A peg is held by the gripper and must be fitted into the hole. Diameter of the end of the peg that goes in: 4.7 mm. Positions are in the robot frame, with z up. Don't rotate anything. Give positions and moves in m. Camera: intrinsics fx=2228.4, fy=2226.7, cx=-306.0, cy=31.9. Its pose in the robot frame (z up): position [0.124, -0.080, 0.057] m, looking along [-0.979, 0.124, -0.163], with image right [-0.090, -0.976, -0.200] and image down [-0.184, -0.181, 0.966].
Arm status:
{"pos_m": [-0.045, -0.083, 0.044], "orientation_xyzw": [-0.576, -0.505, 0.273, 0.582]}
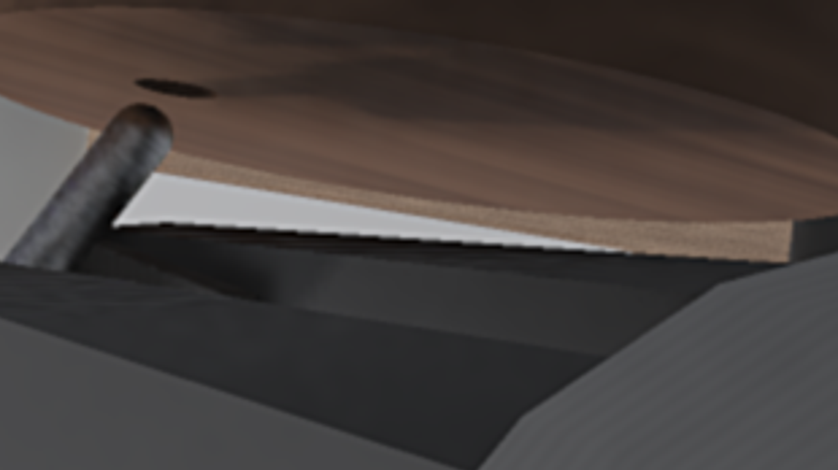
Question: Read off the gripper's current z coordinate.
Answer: 0.044
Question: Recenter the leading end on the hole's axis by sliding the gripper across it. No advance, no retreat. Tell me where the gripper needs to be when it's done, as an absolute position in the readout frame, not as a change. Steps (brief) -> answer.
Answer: Now at [-0.045, -0.083, 0.044]
Move by [0.002, -0.001, 0.000]
x: -0.045 + 0.002 = -0.043
y: -0.083 - 0.001 = -0.084
z: 0.044 + 0.000 = 0.044
Answer: [-0.043, -0.084, 0.044]
